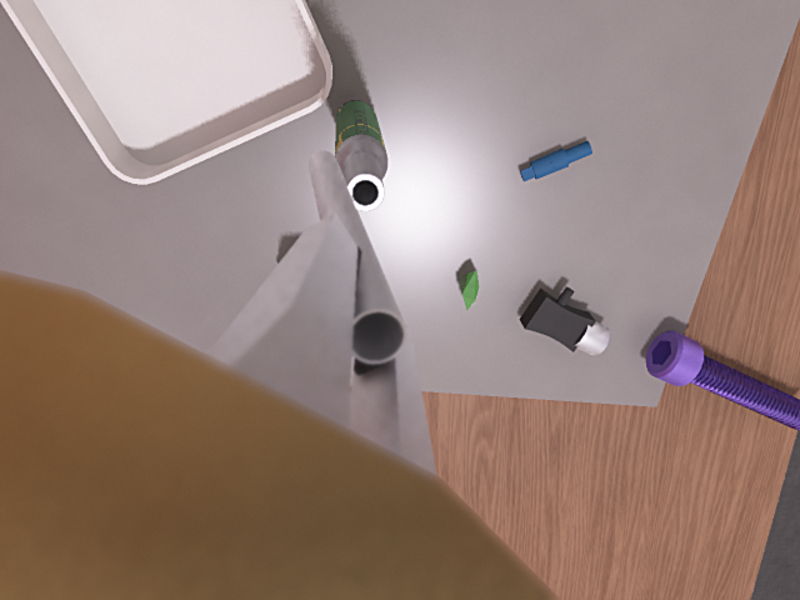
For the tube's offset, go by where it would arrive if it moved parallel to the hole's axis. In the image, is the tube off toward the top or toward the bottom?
Top

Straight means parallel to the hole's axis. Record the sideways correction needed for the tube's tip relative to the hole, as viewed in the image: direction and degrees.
Right, 5.1°

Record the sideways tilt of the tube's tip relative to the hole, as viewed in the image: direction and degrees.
Left, 5.1°

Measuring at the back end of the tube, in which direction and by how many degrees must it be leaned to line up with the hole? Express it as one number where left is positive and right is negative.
+5.1°

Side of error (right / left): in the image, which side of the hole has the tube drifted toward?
Left

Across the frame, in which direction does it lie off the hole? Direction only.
left

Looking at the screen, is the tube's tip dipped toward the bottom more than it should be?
Yes
